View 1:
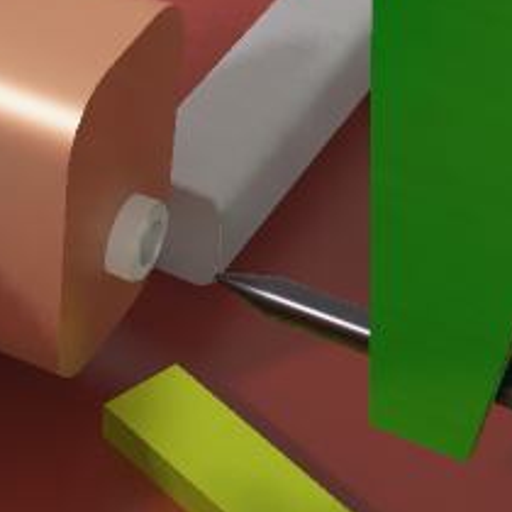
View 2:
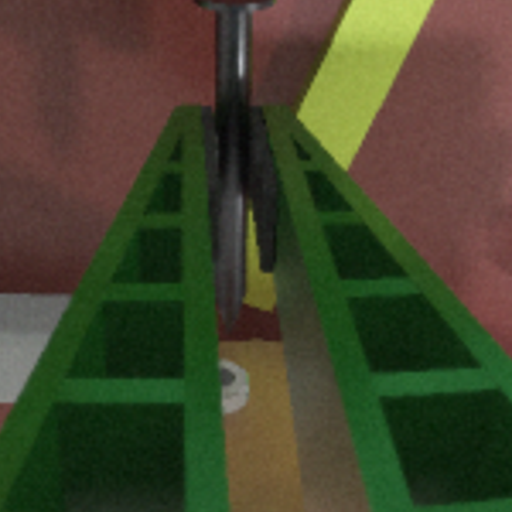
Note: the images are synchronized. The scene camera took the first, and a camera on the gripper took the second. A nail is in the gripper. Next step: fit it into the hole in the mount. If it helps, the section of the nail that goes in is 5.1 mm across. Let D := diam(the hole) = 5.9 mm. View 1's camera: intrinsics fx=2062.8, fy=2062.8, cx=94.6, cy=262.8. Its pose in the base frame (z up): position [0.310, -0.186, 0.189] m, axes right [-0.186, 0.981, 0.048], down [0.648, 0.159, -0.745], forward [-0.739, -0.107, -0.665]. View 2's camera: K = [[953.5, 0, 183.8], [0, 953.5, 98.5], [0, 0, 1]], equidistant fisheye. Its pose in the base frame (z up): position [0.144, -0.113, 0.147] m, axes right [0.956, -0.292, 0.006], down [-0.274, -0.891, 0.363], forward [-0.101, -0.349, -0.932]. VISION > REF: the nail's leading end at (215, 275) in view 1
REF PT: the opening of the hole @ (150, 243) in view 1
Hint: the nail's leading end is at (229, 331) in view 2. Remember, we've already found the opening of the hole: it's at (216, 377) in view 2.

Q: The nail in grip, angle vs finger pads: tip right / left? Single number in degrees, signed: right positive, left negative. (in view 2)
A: 0
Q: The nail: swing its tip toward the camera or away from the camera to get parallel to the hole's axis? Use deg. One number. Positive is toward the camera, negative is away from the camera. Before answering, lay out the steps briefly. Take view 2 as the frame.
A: Tip at (229, 331)
50 mm back along its center line: (234, 21)
If it were straight, that would be at (234, 21)
The difference has a component of 0.0 px toward the camera
At about 2.14 px/mm, that's 0.0 / 2.14 = 0.0 mm
Its rear end leans asin(0.0 / 50) = 0° that way
Answer: 0
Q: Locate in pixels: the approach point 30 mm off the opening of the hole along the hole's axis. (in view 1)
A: (380, 329)
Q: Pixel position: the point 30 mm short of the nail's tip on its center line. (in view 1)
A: (452, 363)
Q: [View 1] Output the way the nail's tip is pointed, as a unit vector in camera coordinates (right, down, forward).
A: [-0.89, -0.34, 0.31]
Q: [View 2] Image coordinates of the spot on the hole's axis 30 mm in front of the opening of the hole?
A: (218, 215)
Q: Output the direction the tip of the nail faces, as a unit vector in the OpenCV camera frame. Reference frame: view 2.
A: [0.01, 0.93, 0.36]
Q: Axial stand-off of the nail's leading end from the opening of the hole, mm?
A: 9.5 mm
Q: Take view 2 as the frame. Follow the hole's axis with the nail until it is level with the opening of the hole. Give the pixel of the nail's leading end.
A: (228, 379)
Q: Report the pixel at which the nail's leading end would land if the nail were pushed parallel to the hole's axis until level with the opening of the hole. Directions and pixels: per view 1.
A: (144, 248)
